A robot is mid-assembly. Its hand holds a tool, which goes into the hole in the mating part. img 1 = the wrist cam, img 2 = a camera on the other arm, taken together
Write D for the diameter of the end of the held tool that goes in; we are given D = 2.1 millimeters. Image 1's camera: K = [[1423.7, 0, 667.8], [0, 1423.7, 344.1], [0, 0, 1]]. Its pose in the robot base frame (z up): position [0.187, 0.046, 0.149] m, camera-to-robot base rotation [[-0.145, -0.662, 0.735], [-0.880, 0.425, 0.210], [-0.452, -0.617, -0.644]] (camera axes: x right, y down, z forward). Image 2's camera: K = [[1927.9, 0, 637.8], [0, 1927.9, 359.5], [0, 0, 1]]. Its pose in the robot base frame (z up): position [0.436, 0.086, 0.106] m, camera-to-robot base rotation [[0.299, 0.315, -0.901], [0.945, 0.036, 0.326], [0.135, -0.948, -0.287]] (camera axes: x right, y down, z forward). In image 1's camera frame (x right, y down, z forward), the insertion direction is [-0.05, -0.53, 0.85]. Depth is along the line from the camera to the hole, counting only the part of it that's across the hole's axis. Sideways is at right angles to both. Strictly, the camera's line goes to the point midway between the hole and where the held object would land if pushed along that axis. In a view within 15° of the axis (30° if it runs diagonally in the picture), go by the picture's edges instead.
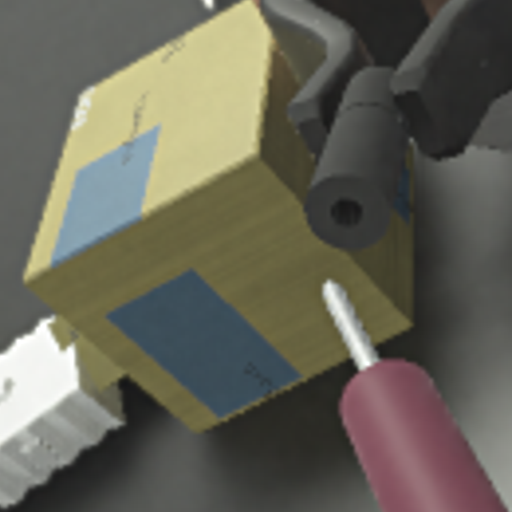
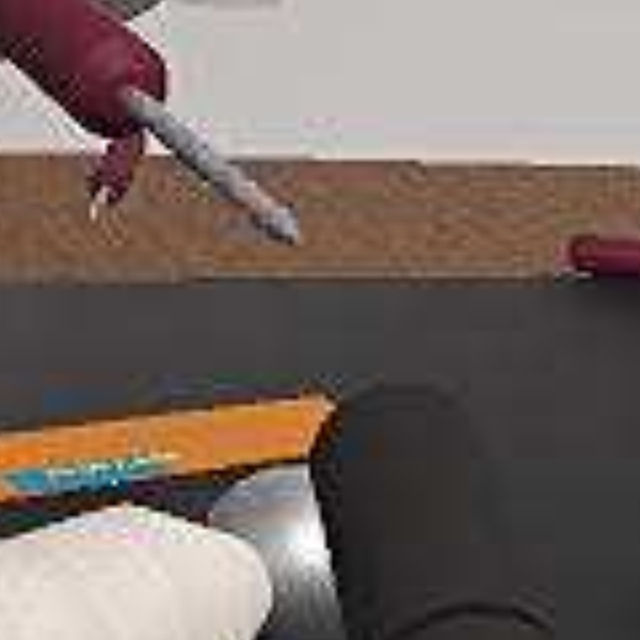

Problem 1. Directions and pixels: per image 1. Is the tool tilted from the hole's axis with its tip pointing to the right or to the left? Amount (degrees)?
Left, 15°
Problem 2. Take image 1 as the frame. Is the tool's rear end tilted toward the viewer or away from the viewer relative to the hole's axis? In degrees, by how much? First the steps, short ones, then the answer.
Tip at (327, 282)
30 mm back along its center line: (386, 398)
If it were straight, that would be at (276, 449)
The difference has a component of 65.9 px toward the viewer
At about 9.21 px/mm, that's 65.9 / 9.21 = 7.2 mm
Its rear end leans asin(7.2 / 30) = 14° that way, so its tip points away from the viewer
Final answer: Toward, 14°
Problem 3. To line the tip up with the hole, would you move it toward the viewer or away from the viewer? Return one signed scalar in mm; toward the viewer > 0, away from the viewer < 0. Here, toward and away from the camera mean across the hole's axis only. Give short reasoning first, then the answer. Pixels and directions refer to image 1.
Image 1: tip at (327, 282), hole at (347, 213)
Image 2: tip at (302, 244), hole at (396, 456)
Let g be the gap along the axis, d the offset away from image 1's camera, and s the offset to the right in image 1
s ≈ 0.2 mm
In image 1 it looks 7.6 mm out along the axis: 0.47 g + 0.88 d = 7.6
In image 2 it looks 15.7 mm out along the axis: 0.56 g - 0.73 d - 0.39 s = 15.7
Solving: g = 23.2 mm, d = -3.8 mm
Final answer: -3.8
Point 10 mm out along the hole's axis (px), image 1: (335, 252)
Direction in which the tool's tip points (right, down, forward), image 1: [-0.38, -0.38, 0.85]
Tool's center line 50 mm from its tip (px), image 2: (30, 13)
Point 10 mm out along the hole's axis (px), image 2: (370, 372)
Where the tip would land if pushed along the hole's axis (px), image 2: (349, 422)
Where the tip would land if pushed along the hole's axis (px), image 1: (357, 186)
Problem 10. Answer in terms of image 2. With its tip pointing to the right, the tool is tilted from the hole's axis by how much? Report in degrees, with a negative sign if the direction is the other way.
+20
